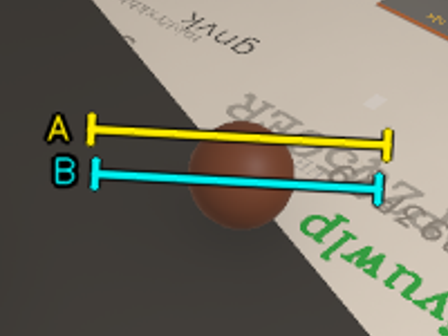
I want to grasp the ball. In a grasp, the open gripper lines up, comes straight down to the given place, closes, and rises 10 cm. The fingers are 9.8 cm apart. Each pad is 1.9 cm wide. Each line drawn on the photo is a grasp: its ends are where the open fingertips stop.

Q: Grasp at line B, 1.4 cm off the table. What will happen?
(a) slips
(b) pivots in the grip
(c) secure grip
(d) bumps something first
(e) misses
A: c
